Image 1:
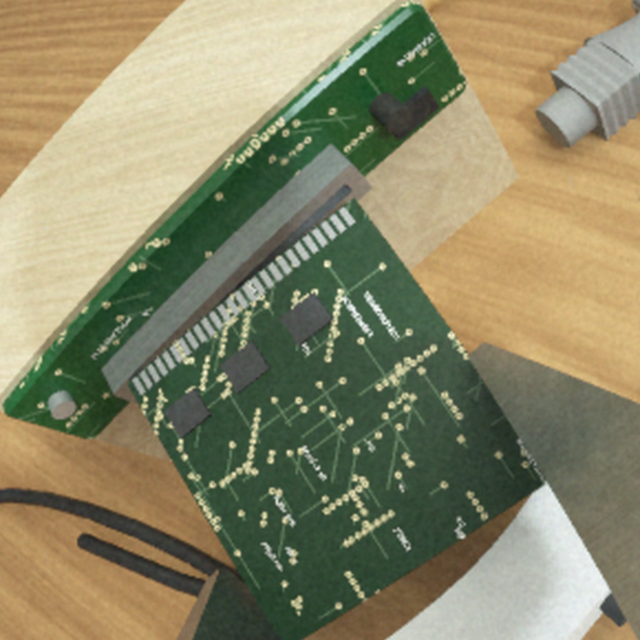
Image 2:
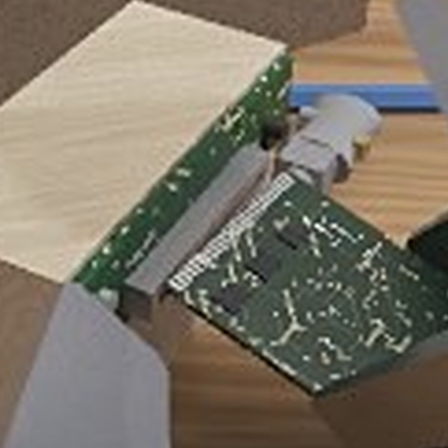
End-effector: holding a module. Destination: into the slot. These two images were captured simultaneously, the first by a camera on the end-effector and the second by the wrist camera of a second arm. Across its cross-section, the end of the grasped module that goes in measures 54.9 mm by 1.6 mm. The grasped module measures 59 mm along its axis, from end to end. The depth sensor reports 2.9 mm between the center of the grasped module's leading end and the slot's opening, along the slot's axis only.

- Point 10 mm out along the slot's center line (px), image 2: [254, 245]
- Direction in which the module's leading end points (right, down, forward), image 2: [-0.80, -0.56, 0.22]
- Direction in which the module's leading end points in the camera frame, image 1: [-0.53, -0.84, 0.12]
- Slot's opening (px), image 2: [215, 232]
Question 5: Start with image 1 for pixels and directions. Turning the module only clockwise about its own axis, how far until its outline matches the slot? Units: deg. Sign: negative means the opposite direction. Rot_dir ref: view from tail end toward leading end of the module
0
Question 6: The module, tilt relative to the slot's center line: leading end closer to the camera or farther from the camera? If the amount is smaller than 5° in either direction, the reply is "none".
Closer
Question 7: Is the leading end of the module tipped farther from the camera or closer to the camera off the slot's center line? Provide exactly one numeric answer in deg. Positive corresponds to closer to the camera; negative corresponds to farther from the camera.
16
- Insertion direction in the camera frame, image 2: [-0.89, -0.32, 0.32]
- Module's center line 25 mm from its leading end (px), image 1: [307, 404]
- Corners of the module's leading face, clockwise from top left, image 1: [129, 380], [350, 199], [352, 202], [133, 381]
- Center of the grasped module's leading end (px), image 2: [227, 224]
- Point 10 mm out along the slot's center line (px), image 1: [263, 325]
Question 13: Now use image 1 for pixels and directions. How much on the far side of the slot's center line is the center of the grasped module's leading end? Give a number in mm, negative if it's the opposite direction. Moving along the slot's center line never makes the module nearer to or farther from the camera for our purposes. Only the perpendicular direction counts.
-3.4
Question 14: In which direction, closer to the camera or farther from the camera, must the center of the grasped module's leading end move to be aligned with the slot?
Farther
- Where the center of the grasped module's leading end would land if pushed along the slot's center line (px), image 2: [216, 220]
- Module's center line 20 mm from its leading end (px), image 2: [298, 273]
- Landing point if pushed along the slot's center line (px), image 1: [228, 283]
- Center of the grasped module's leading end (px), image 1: [234, 293]
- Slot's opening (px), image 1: [238, 290]
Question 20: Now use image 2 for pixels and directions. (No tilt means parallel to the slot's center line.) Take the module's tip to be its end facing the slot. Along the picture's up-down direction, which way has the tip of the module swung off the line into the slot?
Upward
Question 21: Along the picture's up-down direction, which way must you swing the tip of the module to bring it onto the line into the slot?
Downward
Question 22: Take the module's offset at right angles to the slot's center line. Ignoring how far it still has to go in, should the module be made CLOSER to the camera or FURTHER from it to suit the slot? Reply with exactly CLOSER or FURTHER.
FURTHER
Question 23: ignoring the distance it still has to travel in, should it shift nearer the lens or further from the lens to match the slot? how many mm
further from the lens, 2.3 mm
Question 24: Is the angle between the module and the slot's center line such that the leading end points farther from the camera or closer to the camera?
Closer
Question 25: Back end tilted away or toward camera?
away
